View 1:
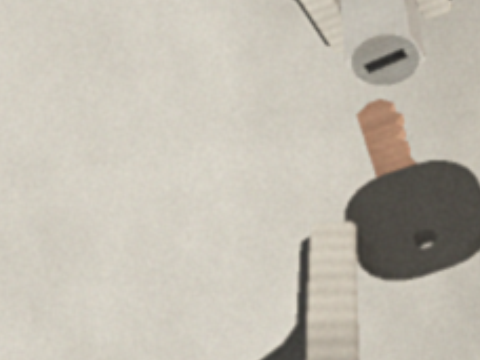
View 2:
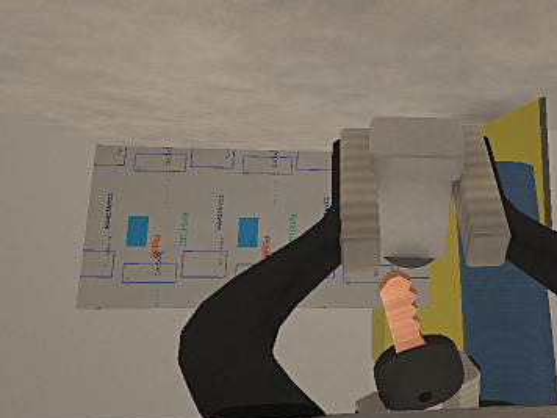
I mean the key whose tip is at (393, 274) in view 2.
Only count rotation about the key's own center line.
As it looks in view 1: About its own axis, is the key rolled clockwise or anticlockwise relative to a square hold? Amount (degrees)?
Anticlockwise, 16°
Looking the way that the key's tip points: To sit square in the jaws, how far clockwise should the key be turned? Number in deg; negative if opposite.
+16
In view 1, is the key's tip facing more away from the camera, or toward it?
Away
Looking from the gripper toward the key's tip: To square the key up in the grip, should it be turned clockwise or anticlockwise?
Clockwise
